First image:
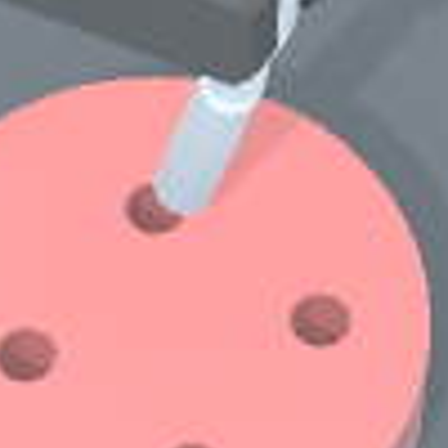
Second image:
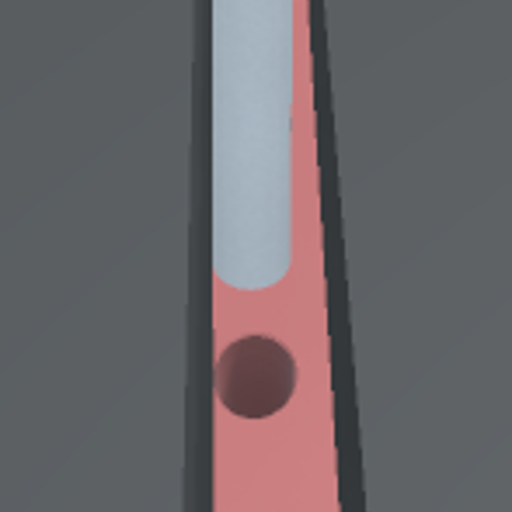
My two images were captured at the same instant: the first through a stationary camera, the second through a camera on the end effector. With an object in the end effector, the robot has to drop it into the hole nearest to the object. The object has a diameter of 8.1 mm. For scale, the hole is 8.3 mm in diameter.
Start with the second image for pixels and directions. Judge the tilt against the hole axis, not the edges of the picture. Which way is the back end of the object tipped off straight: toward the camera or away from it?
The back end is tipped away from the camera.
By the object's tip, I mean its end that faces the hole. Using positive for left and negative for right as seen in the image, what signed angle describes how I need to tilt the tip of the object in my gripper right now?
-2°
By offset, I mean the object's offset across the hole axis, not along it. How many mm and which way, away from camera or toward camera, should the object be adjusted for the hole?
5 mm toward the camera.
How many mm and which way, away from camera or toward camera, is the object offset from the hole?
5 mm away from the camera.
